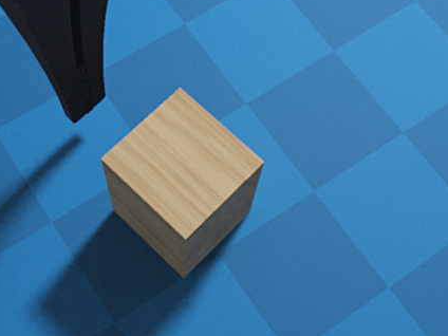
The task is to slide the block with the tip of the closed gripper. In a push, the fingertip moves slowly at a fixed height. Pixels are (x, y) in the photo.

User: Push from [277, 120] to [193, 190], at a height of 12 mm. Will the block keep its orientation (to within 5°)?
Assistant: Yes
